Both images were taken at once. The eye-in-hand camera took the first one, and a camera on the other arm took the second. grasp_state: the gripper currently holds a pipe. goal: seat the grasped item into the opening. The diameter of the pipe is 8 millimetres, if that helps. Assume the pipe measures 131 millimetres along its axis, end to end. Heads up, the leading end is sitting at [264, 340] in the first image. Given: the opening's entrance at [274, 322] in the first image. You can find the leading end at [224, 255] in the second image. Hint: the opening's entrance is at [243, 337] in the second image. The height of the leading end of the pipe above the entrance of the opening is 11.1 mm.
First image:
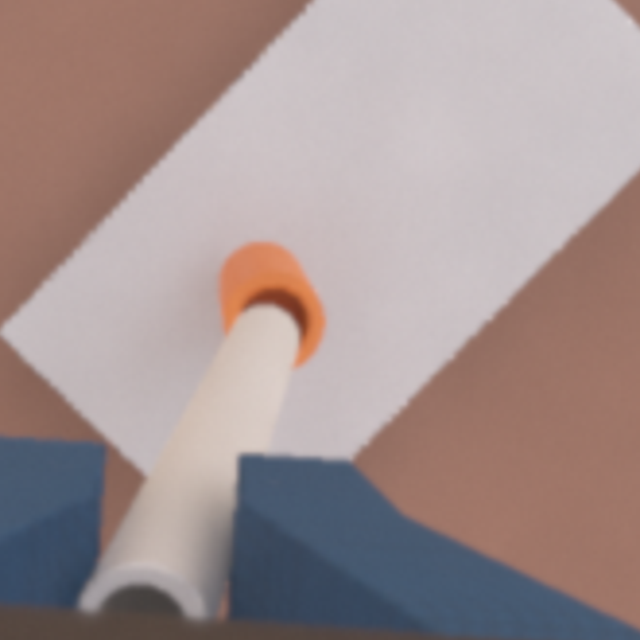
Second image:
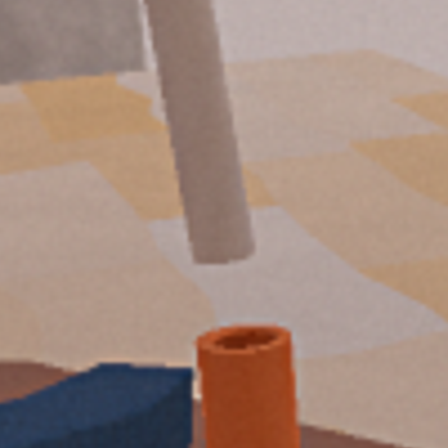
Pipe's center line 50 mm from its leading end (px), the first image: [235, 408]
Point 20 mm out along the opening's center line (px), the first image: [281, 343]
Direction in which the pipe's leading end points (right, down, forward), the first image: [0.12, -0.19, 0.97]
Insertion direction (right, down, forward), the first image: [0.03, -0.19, 0.98]
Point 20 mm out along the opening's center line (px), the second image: [230, 183]
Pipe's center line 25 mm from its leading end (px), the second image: [188, 55]
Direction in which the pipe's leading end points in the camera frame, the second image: [0.13, 0.92, 0.36]
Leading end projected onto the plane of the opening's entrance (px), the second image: [232, 340]
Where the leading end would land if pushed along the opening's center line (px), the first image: [261, 329]
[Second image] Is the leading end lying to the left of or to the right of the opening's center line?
Left
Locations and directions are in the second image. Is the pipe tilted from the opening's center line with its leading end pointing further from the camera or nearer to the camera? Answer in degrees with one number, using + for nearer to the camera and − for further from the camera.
-1
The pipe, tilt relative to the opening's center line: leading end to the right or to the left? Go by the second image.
Right
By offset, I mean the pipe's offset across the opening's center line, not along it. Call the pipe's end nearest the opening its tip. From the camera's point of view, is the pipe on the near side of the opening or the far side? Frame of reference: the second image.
The near side.
